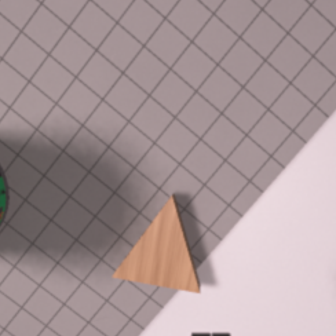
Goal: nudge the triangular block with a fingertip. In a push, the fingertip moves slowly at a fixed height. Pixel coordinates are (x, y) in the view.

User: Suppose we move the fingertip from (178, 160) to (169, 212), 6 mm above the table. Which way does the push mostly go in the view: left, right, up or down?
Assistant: down

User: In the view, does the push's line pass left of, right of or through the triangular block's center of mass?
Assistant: Through it

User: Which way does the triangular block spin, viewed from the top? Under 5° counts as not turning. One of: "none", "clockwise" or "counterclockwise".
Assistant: none
